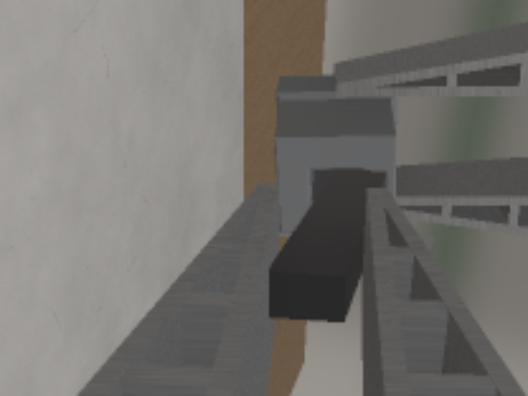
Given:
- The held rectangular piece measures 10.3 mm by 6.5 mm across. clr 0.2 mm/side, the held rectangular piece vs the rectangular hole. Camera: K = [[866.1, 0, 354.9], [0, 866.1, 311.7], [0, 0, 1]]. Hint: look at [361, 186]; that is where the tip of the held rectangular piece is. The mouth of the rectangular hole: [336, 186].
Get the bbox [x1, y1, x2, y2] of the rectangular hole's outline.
[309, 169, 362, 202]
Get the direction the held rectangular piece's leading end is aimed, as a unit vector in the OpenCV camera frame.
[0.12, -0.36, 0.92]
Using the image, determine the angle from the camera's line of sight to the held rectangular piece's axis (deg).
15
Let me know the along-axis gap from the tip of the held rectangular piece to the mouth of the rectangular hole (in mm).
7
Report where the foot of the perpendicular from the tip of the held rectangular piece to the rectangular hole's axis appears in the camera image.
[335, 198]
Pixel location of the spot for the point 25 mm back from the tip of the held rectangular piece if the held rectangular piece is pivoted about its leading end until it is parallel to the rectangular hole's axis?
[363, 240]
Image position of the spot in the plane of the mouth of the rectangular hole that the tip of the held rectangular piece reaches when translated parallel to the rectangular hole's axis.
[360, 174]
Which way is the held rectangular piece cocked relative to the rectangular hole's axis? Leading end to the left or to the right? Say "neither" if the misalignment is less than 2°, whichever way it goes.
right
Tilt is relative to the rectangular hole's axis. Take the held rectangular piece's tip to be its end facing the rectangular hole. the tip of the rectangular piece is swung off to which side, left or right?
right
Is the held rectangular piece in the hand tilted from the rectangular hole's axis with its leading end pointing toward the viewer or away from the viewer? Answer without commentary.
away
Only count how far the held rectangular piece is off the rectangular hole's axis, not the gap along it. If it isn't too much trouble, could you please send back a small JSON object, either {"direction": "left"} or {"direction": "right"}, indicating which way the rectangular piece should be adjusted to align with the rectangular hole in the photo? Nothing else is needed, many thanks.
{"direction": "left"}
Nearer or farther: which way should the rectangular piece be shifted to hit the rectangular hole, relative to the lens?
Farther
